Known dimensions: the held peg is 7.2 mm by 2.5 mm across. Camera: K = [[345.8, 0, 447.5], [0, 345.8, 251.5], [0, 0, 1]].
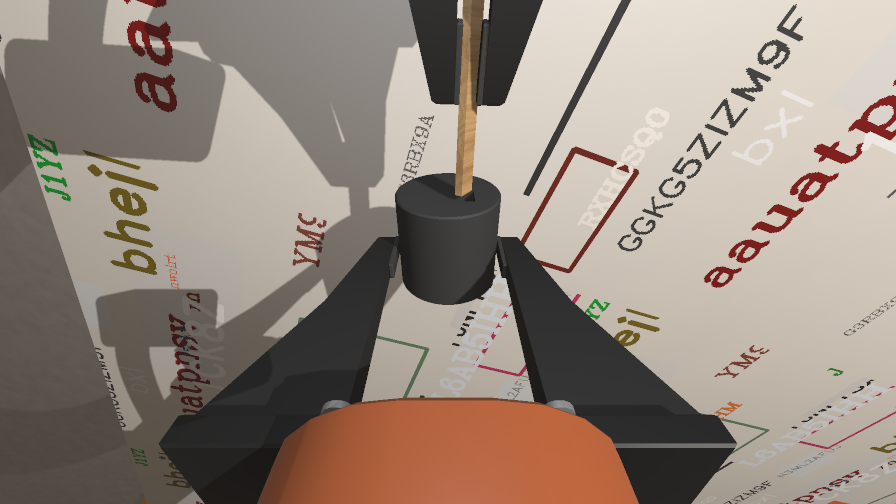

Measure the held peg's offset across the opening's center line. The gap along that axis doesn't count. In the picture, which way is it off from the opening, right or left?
left
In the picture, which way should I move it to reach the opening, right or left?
right
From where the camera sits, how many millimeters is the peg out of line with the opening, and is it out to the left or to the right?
2.0 mm, to the left
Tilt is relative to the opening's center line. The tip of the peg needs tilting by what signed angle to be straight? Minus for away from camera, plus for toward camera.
-5°
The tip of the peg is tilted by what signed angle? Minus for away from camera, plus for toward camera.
+5°
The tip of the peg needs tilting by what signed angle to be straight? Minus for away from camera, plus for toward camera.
-5°
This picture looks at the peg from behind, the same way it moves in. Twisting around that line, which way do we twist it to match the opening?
Counterclockwise.
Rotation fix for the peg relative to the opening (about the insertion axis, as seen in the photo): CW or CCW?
CCW
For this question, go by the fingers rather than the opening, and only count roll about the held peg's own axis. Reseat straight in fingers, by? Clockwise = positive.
-31°
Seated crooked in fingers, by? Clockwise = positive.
+31°
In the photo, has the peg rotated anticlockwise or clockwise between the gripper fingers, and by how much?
It has rotated 31° clockwise between the fingers.
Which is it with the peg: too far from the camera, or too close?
Too close to the camera, 1.5 mm.
